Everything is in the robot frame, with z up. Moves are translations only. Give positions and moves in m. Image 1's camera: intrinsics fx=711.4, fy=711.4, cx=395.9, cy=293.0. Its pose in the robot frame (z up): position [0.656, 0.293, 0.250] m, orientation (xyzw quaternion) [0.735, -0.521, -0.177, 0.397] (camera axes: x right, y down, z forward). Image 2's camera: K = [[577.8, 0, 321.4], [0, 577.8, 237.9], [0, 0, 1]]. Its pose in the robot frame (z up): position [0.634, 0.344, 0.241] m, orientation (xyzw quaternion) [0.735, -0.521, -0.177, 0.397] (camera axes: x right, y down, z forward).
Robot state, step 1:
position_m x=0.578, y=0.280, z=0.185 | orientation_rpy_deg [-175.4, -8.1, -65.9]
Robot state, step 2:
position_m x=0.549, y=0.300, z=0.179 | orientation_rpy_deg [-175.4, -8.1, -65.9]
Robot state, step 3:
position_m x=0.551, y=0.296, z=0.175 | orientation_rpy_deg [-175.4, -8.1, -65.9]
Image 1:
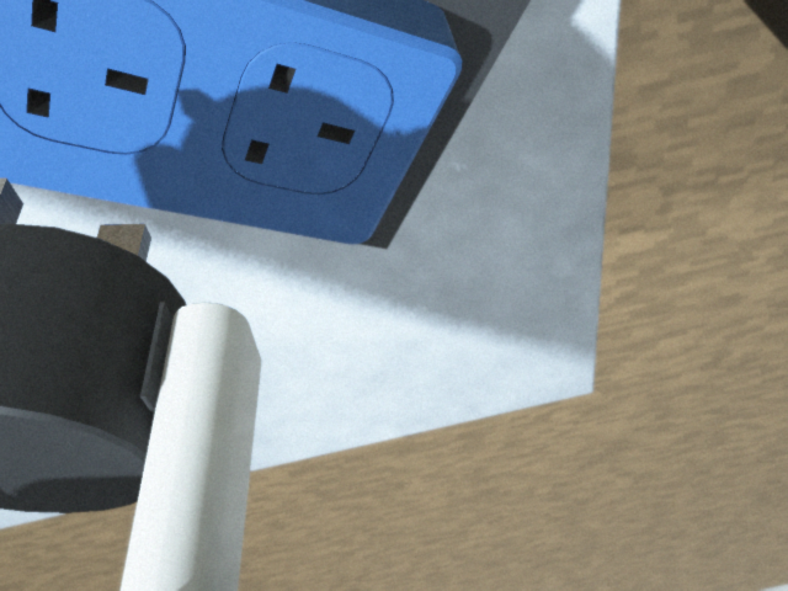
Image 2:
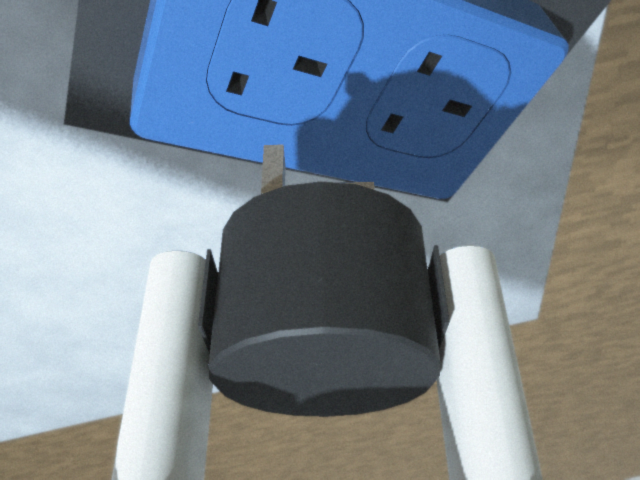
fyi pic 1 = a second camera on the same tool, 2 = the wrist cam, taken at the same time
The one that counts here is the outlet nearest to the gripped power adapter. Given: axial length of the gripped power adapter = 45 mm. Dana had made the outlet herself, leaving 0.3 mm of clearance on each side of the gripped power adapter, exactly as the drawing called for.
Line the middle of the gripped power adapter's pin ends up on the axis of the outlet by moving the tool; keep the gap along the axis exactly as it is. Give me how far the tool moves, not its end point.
x=0.002, y=0.004, z=0.000
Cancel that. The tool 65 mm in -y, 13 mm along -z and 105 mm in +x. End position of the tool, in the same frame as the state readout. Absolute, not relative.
x=0.656, y=0.231, z=0.162
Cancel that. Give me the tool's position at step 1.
x=0.578, y=0.280, z=0.185
